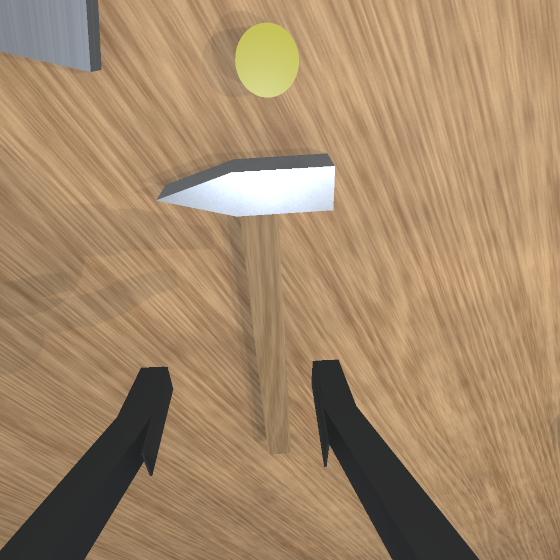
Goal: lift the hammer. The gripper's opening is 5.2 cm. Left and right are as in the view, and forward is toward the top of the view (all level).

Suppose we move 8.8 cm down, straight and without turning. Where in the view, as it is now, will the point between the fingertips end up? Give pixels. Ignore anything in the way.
[247, 254]

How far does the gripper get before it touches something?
All the way
